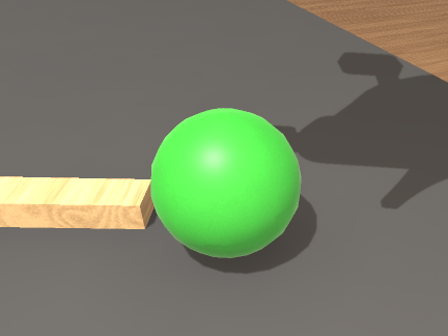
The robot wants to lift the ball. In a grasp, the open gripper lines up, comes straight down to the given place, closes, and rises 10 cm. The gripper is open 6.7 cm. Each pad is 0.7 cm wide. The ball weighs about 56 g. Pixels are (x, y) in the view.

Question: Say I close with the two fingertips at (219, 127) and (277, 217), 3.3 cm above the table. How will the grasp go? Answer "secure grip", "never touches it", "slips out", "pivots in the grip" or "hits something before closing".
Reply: secure grip
